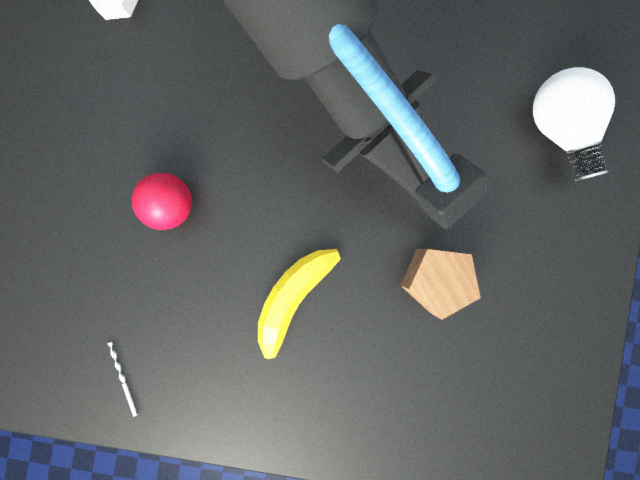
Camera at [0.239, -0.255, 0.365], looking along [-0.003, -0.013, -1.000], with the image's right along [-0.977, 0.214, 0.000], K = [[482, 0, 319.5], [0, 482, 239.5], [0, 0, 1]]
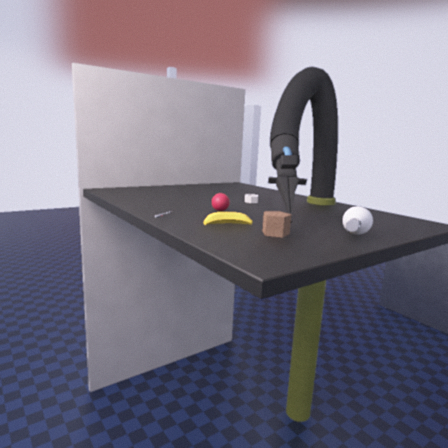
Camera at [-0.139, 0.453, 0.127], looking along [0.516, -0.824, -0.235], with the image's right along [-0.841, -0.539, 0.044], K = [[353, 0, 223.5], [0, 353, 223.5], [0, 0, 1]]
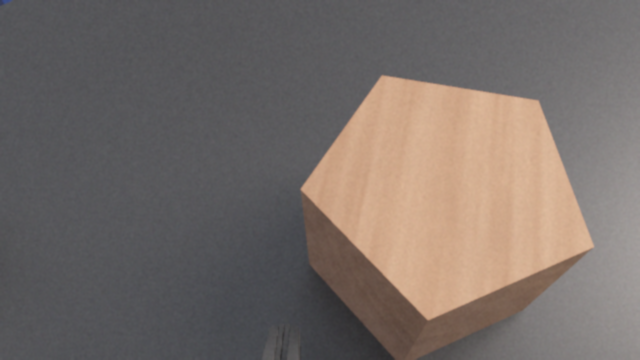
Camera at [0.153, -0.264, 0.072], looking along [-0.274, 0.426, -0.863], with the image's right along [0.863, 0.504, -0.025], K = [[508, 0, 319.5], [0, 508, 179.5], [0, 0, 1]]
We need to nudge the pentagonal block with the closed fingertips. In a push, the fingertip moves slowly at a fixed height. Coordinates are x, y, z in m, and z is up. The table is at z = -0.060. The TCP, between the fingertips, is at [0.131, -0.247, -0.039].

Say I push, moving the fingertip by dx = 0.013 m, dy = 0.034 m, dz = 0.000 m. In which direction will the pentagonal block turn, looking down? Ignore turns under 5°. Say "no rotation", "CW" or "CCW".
no rotation
